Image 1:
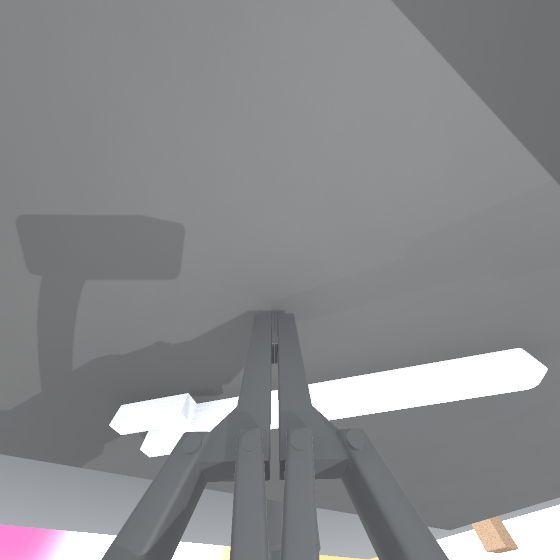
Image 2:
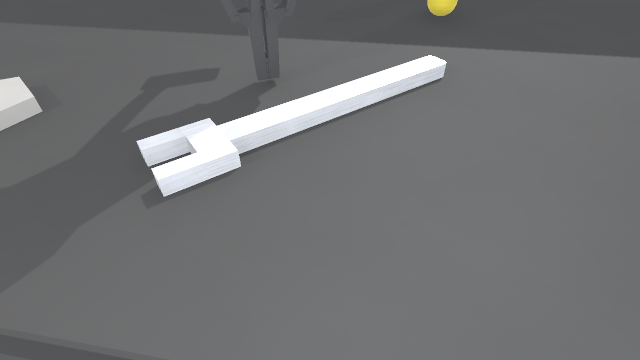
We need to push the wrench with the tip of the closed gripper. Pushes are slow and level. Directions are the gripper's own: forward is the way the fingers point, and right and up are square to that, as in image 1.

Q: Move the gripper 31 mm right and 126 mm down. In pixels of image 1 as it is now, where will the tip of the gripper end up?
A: (312, 440)

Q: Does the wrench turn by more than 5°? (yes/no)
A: yes
